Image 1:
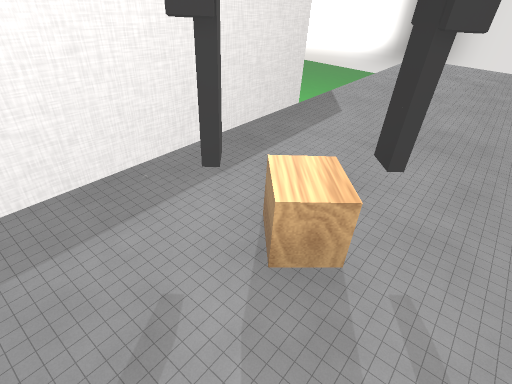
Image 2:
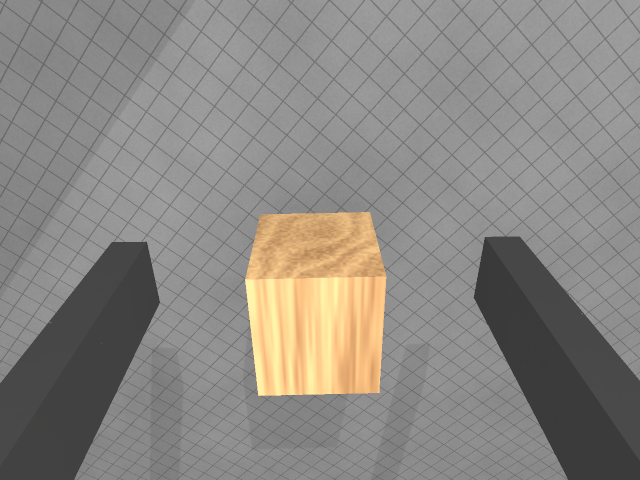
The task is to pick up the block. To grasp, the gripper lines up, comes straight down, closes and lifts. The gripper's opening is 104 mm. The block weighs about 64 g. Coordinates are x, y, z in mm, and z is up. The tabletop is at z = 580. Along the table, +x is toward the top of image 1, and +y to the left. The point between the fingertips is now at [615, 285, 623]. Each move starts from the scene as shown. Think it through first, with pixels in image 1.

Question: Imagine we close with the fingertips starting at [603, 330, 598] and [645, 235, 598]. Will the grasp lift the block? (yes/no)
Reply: Open fingertips: [230, 200] and [355, 173]
Their height above the table: 18 mm
Way in: clear.
The fingers overlap it by 29 mm from their tips.
They meet a corner or a slope.
That's too steep for friction to hold.
Answer: no

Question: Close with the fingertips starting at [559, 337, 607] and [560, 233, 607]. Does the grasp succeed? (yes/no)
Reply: Open fingertips: [211, 237] and [409, 243]
Their height above the table: 27 mm
Way in: clear.
The fingers overlap it by 21 mm from their tips.
Width at the pads: 43 mm
Once gripped, the pads press on it head-on.
Weight: about 64 g
Center of mass: [303, 209], 24 mm horizontally from the middle of where it's gripped
The pads can hold that.
Answer: yes

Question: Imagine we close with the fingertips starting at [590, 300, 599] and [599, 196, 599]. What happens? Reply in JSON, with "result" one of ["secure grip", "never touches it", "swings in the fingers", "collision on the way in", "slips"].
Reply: Open fingertips: [277, 213] and [434, 211]
Their height above the table: 19 mm
Way in: a finger hits the block at [272, 185].
Answer: {"result": "collision on the way in"}

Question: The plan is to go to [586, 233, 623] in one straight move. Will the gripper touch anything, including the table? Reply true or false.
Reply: Path of the gripper's tip: [301, 160] to [398, 188]
Height above the table: 43 mm to 43 mm
After 36 mm, a finger hits the block at [269, 159].
Answer: true

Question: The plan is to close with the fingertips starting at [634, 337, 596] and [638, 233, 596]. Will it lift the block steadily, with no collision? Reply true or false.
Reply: Open fingertips: [224, 178] and [360, 182]
Their height above the table: 16 mm
Way in: clear.
Between the pads: nothing. They close 9 mm to the side of it.
Answer: false

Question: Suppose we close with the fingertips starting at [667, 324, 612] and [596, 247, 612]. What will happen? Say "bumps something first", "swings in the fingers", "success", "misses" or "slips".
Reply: Open fingertips: [244, 141] and [363, 195]
Their height above the table: 32 mm
Way in: clear.
The fingers overlap it by 16 mm from their tips.
They meet a corner or a slope.
That's too steep for friction to hold.
Answer: slips

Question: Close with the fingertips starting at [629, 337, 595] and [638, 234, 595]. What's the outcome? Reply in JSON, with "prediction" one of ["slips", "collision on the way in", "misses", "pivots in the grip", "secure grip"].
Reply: Open fingertips: [223, 182] and [359, 182]
Their height above the table: 15 mm
Way in: clear.
Between the pads: nothing. They close 6 mm to the side of it.
Answer: {"prediction": "misses"}

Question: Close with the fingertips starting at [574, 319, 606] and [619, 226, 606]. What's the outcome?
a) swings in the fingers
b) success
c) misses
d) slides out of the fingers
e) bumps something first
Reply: Open fingertips: [245, 220] and [382, 184]
Their height above the table: 26 mm
Way in: clear.
The fingers overlap it by 22 mm from their tips.
Width at the pads: 51 mm
Once gripped, the pads press on it about 10° from head-on.
Weight: about 64 g
Center of mass: [303, 209], 1 mm horizontally from the middle of where it's gripped
The pads can hold that.
Answer: b
